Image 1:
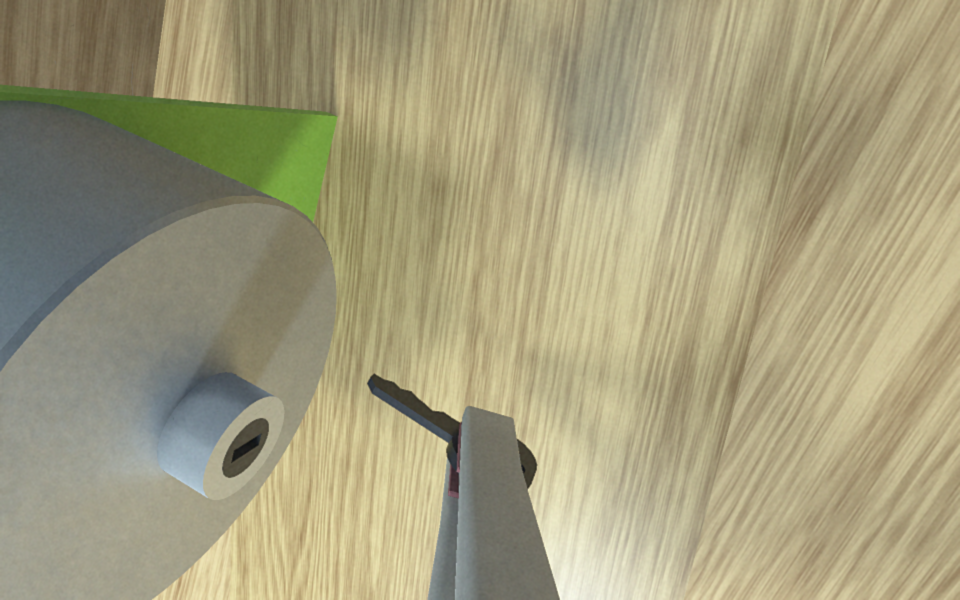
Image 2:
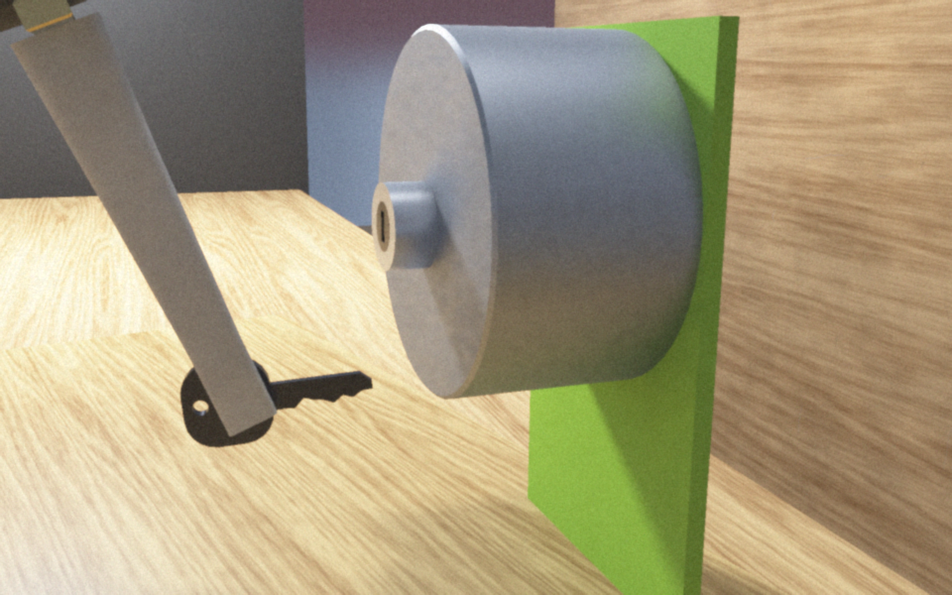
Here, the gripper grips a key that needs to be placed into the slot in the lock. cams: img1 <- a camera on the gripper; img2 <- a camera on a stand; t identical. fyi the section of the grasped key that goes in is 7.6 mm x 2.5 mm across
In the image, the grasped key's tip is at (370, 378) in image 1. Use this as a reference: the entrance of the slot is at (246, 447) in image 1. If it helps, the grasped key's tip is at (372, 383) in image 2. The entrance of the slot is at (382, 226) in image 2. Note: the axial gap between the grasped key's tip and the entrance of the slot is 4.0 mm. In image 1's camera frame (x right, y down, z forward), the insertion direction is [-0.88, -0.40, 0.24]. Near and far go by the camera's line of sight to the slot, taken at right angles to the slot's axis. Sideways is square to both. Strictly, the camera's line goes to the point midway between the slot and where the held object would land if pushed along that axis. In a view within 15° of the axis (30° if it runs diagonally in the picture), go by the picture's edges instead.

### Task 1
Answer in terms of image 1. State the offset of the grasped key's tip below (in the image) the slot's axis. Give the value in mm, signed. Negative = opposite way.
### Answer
-27.1

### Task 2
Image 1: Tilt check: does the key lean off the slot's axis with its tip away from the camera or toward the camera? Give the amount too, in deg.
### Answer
toward, 10°

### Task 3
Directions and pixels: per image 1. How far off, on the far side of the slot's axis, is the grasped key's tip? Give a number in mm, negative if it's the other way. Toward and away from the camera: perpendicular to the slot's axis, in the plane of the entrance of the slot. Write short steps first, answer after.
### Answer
Image 1: tip at (370, 378), slot at (246, 447)
Image 2: tip at (372, 383), slot at (382, 226)
Let g be the gap along the axis, d the offset away from image 1's camera, and s the offset downward in image 1
s ≈ -27.1 mm
In image 1 it looks 16.7 mm out along the axis: 0.9 g + 0.43 d + 0.05 s = 16.7
In image 2 it looks 42.5 mm across the axis (down is positive): 0.69 d - 0.72 s = 42.5
Solving: g = 4.1 mm, d = 33.3 mm
=> 33.3

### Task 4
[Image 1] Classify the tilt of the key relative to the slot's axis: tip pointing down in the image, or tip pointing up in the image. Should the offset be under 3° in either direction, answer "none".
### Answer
up
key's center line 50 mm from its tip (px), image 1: (529, 481)
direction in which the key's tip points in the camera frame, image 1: [-0.85, -0.52, 0.11]
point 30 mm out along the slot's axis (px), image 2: (269, 232)
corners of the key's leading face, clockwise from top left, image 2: (371, 378), (372, 380), (373, 388), (372, 385)
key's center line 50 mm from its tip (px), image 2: (183, 408)
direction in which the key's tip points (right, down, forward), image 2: [0.98, -0.12, 0.17]
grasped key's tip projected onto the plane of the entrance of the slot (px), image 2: (386, 381)
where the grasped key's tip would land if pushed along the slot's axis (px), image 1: (357, 371)
